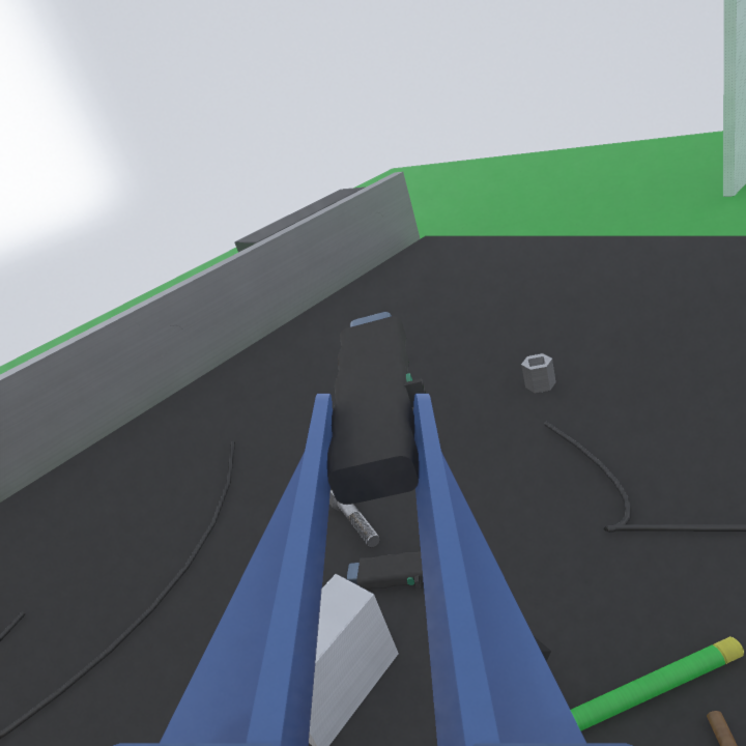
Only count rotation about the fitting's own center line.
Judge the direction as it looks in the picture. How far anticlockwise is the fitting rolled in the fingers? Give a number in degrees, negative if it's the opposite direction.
16
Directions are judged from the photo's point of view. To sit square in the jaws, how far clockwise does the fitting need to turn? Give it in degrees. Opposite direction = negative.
16
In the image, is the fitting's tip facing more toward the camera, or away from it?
Away
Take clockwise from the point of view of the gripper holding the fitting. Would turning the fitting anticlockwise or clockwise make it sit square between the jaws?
Clockwise
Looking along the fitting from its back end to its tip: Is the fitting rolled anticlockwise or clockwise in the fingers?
Anticlockwise
